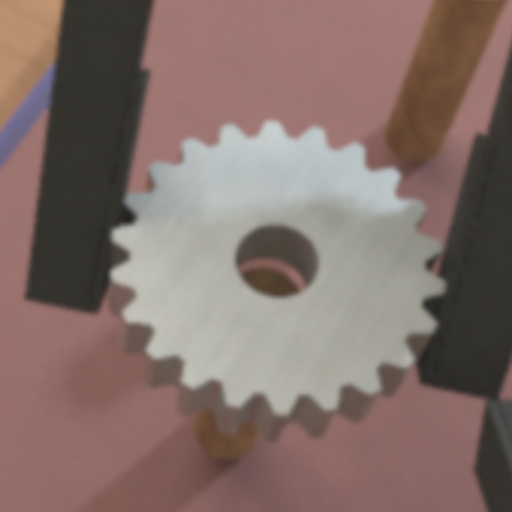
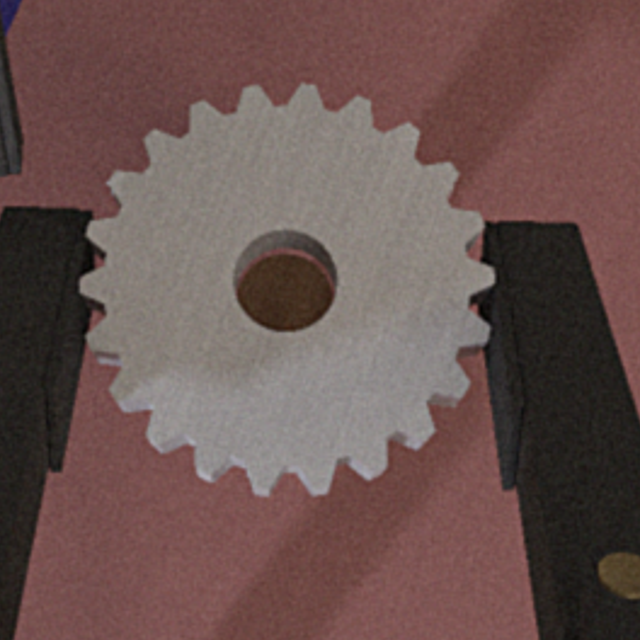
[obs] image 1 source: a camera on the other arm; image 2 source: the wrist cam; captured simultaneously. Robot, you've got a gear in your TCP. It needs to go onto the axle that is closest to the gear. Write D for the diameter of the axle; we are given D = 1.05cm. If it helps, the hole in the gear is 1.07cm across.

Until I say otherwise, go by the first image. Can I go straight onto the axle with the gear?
Yes. It's lined up and straight, so guide it straight on.
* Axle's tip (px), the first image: [264, 301]
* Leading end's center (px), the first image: [267, 294]
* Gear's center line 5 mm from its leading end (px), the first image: [272, 276]
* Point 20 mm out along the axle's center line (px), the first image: [286, 227]
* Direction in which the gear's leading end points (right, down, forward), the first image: [0.02, 0.43, 0.90]
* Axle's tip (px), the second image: [285, 300]
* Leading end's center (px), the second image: [285, 297]
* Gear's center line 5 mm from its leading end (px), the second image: [285, 288]
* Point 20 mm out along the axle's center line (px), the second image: [286, 264]
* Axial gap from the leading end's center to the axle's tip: 2.2 mm
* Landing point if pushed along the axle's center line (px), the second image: [284, 300]
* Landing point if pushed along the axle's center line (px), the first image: [264, 301]
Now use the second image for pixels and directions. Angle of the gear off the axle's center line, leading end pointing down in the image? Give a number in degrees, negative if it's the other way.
0.0
